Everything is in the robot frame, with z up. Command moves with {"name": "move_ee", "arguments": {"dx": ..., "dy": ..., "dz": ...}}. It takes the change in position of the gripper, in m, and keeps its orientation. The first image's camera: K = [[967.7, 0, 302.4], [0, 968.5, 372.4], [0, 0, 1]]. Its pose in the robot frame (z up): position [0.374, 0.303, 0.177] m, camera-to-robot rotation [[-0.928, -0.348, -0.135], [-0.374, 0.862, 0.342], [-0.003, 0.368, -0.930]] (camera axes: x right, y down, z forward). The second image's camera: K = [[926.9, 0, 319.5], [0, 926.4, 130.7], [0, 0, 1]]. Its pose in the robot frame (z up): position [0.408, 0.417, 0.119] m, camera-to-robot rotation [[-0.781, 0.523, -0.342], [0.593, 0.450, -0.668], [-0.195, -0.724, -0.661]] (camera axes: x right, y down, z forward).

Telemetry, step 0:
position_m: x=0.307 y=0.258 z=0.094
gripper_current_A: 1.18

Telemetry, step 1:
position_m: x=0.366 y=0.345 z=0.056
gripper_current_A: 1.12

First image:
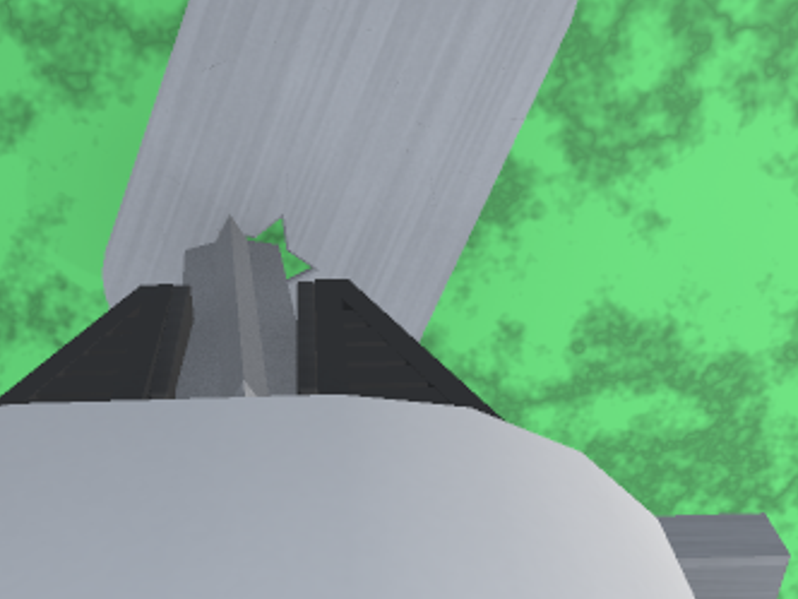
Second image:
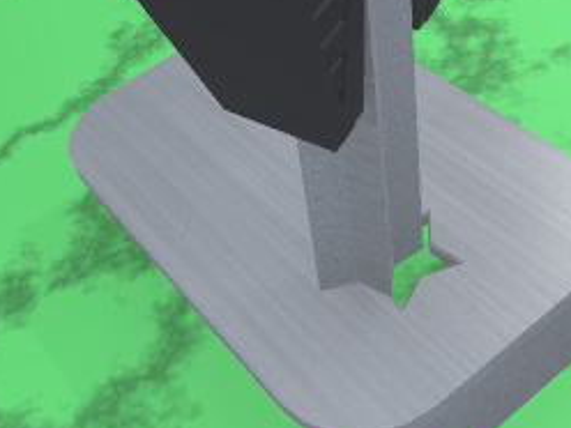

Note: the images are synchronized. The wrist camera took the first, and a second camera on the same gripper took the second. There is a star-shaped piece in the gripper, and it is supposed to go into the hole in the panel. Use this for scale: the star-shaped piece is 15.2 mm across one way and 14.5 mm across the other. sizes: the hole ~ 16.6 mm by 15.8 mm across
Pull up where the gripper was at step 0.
x=0.307 y=0.258 z=0.094
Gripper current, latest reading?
1.12 A
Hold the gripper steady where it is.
{"name": "move_ee", "arguments": {"dx": 0.000, "dy": 0.000, "dz": 0.000}}
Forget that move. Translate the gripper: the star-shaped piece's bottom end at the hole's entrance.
{"name": "move_ee", "arguments": {"dx": -0.005, "dy": 0.000, "dz": -0.003}}
